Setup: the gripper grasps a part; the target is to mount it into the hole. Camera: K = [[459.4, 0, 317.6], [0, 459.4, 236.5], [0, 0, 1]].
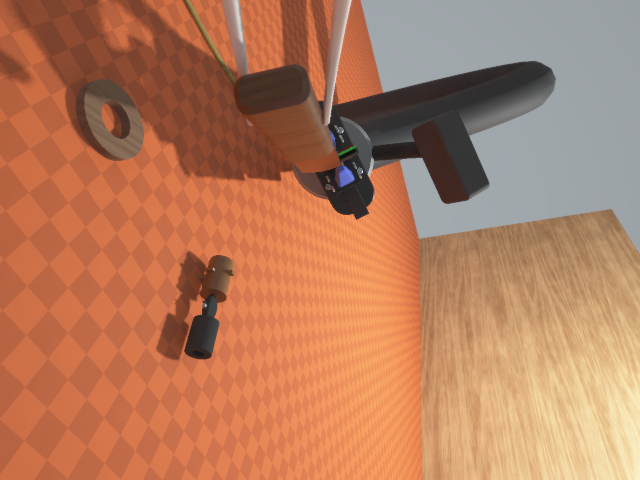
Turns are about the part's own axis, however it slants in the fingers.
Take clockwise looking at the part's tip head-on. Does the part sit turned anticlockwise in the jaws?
No
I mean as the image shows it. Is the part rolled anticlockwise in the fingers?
Yes
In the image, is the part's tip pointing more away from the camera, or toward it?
Away
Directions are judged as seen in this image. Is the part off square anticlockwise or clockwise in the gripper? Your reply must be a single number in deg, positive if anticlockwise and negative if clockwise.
8.7
